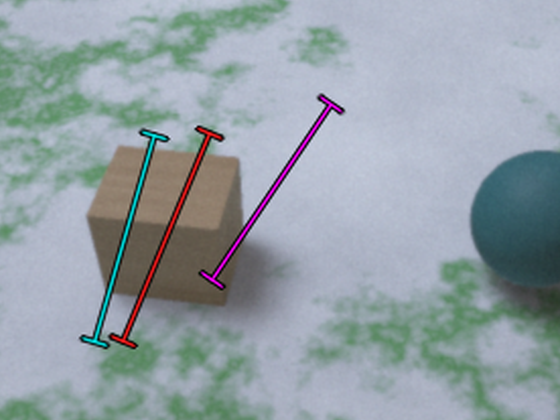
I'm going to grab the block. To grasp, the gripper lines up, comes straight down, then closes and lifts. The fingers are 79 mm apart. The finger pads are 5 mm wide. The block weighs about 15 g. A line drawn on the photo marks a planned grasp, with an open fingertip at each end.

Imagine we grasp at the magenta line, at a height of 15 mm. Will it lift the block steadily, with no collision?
No.
